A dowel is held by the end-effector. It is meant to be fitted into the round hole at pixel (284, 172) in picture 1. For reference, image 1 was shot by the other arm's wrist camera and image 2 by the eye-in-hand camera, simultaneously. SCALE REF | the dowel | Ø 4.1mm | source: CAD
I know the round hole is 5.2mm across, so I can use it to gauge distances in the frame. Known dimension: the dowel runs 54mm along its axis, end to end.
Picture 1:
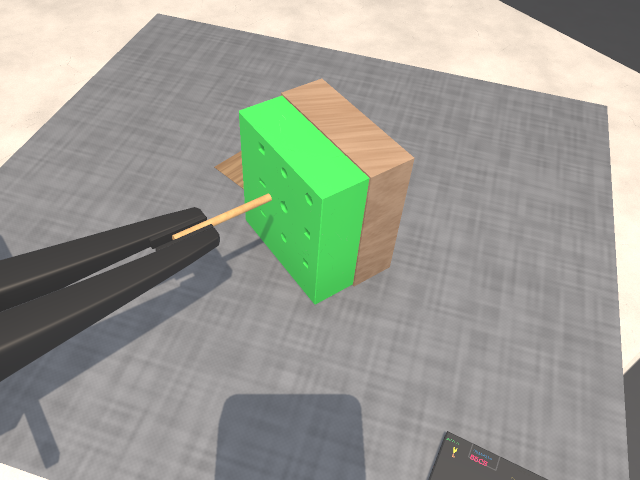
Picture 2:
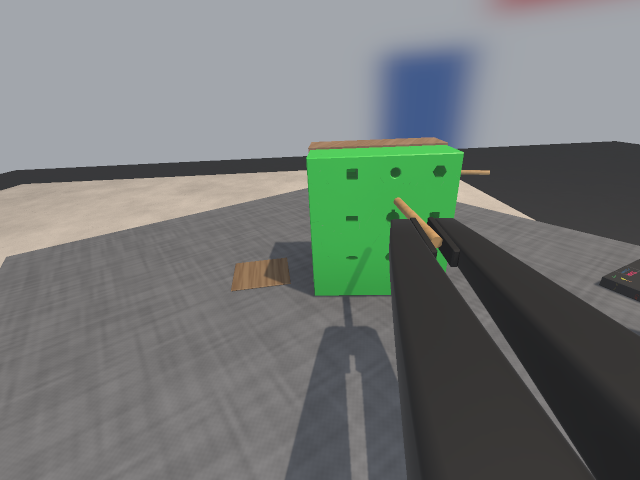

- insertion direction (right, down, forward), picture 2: [0.05, -0.42, 0.91]
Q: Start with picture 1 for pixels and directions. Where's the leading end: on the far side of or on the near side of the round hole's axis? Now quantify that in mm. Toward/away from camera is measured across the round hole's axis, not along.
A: far side, 9 mm
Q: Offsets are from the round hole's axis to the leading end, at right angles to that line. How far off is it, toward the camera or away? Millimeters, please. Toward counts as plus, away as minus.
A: -9 mm
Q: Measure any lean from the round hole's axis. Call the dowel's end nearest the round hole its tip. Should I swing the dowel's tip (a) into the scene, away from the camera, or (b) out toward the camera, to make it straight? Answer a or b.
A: b
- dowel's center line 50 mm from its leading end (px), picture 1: (181, 236)
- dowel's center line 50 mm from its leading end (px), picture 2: (432, 238)
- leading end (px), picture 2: (397, 201)
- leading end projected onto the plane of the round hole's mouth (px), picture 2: (394, 196)
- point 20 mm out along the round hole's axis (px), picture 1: (249, 187)
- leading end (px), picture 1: (269, 197)
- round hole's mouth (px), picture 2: (395, 173)
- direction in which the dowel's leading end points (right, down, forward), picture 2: [-0.01, -0.37, 0.93]
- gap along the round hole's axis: 9 mm
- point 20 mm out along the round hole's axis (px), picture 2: (403, 182)
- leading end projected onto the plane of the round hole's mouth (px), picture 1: (284, 190)
